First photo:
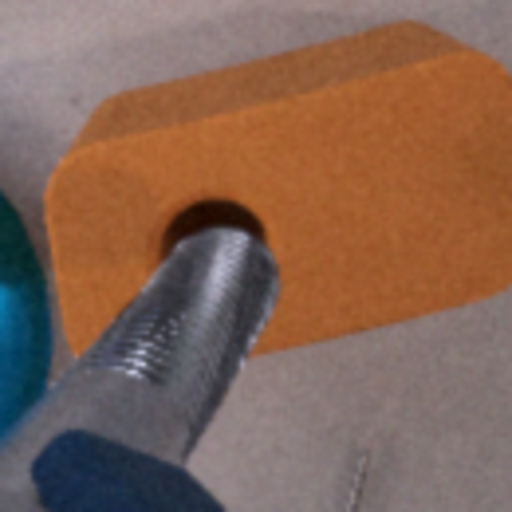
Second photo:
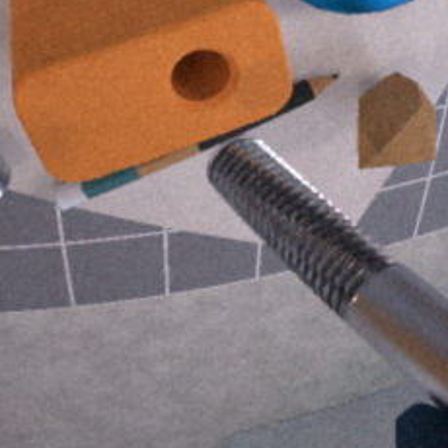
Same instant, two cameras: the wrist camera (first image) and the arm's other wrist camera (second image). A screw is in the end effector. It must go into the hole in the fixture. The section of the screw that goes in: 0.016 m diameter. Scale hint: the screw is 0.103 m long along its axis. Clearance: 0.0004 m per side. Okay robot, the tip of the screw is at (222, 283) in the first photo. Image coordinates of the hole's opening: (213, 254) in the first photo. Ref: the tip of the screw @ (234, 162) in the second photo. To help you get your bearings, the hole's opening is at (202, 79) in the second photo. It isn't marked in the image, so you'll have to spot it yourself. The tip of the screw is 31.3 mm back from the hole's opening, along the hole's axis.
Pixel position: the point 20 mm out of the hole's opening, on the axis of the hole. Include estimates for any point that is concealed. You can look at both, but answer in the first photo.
(212, 288)

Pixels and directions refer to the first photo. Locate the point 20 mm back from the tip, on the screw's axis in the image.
(186, 334)

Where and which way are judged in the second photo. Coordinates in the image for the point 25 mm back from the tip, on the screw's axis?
(295, 221)

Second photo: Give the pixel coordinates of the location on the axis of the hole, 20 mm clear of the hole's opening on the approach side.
(224, 121)

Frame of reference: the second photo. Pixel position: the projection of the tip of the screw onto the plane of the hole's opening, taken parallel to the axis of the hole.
(199, 92)

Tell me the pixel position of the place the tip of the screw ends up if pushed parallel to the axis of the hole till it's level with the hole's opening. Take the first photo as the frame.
(223, 230)

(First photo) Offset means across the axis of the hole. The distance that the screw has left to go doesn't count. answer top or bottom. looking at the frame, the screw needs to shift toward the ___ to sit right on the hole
bottom

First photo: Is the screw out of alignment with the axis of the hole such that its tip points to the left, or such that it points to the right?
right

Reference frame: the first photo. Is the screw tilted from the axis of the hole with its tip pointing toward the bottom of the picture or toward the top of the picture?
up
